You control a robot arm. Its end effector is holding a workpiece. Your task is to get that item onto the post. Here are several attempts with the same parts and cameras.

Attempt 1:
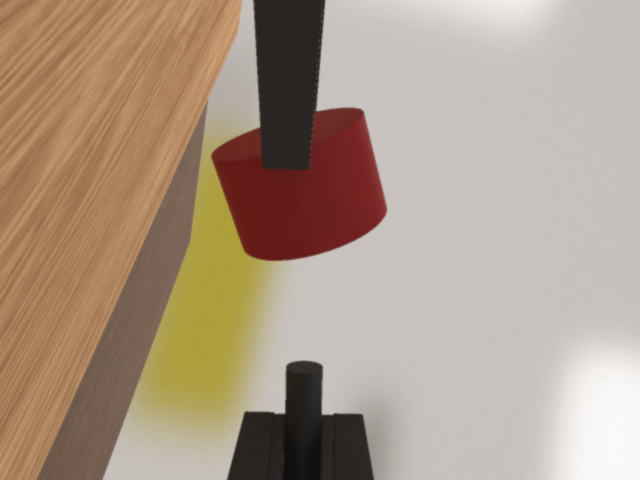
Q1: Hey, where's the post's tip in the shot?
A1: (304, 366)

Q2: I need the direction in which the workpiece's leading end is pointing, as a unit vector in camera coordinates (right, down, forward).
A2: [0.26, 0.89, 0.36]

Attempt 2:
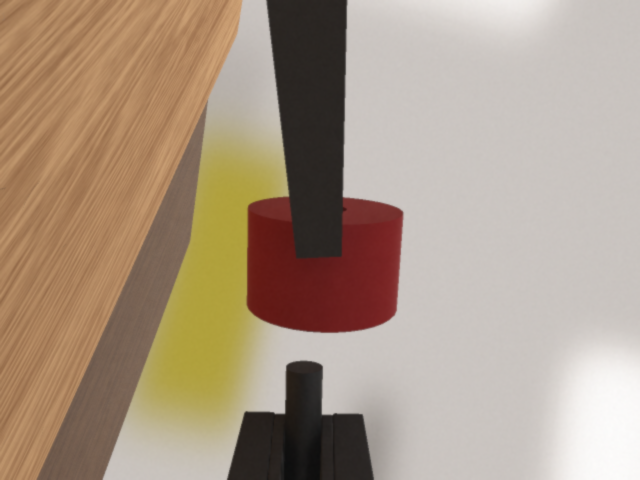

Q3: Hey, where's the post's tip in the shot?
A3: (304, 366)

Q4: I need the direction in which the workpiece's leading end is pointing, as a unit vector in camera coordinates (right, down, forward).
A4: [-0.04, 0.97, 0.23]

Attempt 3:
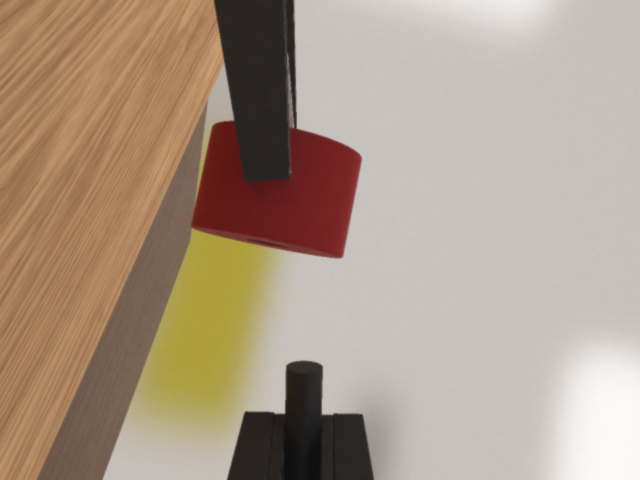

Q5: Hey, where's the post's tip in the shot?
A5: (304, 366)

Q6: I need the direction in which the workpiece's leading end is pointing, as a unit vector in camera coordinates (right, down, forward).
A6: [-0.19, 0.98, -0.07]

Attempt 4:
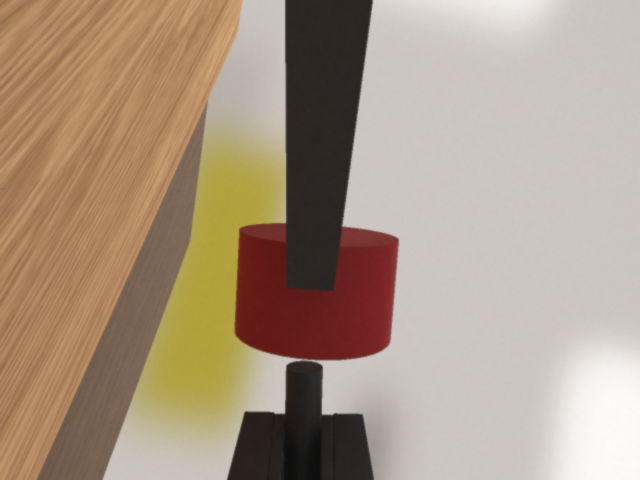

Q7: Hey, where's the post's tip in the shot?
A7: (304, 366)

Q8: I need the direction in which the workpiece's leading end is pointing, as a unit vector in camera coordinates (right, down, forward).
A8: [-0.07, 0.99, 0.14]

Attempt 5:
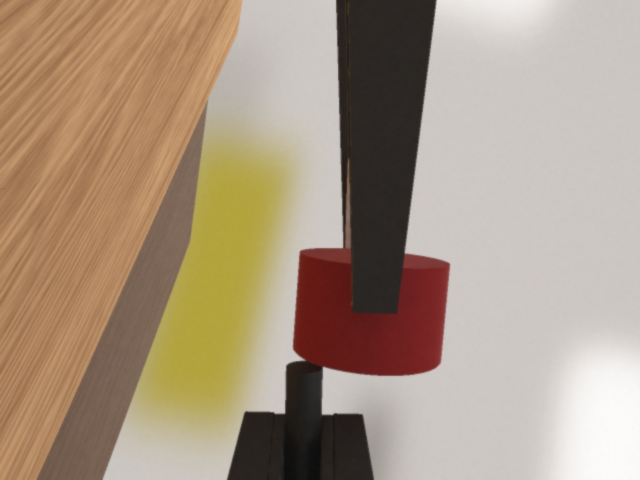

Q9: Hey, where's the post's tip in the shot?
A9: (304, 366)

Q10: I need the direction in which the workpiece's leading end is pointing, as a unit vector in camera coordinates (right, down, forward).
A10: [-0.07, 0.99, 0.09]

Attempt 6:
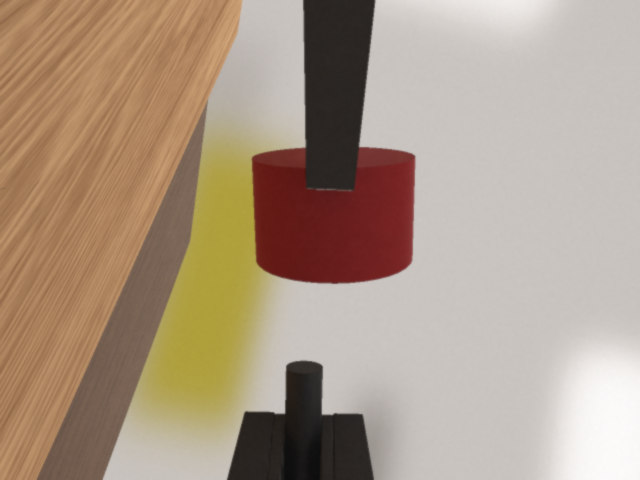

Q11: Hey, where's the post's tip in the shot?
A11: (304, 366)

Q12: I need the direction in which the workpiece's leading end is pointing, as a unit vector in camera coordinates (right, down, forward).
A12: [0.01, 0.96, 0.27]
